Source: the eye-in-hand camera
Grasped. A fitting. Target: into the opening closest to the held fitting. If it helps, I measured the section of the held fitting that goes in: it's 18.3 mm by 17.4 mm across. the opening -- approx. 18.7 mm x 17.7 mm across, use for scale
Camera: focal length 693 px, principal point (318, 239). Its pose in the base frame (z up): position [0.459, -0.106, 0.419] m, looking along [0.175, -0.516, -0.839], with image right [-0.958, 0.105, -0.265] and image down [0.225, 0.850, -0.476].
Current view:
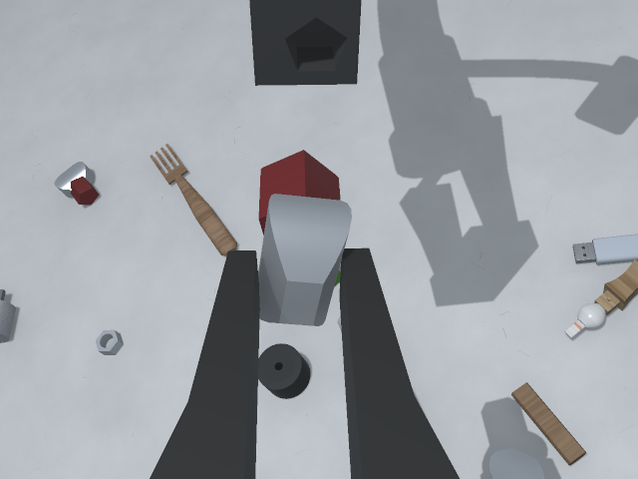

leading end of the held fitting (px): (298, 180)
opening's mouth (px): (316, 47)
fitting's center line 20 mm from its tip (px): (299, 239)
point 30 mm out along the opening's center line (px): (319, 103)
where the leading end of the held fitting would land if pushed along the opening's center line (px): (295, 47)
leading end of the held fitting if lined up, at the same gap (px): (324, 180)
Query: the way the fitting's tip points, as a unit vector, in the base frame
[0.00, -0.97, -0.26]
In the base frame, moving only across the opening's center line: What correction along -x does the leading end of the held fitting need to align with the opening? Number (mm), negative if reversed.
+5.9
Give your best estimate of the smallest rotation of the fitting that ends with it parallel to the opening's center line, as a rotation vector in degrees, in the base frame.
[0, 0, 0]
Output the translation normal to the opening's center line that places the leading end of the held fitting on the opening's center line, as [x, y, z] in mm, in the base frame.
[-5.9, 0.5, -1.9]
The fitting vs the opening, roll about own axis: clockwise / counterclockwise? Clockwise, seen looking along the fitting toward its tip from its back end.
clockwise
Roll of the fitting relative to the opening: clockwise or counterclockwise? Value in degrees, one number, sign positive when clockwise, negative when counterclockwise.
+9
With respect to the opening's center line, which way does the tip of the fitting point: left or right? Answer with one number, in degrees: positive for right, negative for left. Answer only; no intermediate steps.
0
